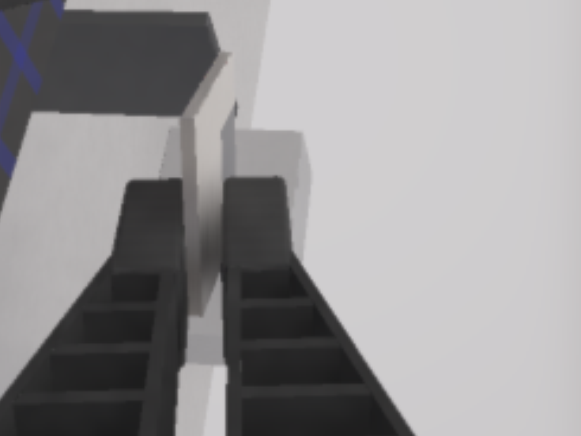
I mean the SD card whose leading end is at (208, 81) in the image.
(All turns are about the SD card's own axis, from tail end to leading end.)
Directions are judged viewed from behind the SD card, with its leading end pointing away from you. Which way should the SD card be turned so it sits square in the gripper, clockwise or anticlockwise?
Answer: clockwise
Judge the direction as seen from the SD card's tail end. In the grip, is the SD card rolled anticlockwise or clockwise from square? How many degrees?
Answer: anticlockwise, 12 deg
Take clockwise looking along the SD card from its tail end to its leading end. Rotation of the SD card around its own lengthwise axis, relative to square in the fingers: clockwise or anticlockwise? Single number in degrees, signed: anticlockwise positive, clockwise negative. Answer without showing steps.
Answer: 12
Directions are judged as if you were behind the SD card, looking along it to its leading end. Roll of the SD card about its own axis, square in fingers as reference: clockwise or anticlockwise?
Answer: anticlockwise
